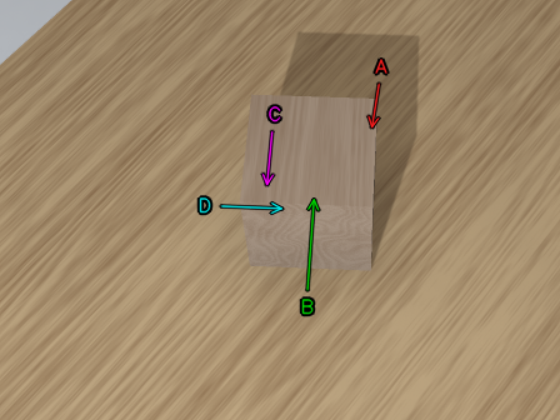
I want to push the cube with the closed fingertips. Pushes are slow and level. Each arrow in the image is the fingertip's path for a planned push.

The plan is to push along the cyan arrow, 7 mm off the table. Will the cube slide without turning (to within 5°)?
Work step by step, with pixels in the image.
The push goes from [221, 206] to [281, 208].
In the image, it goes mostly right.
The center of mass is at [312, 184]. Projected to the push's height, it's at [313, 210].
The push's line passes through the center of mass.
Pushing right, through the center of mass, slides it with almost no turn.
Answer: Yes
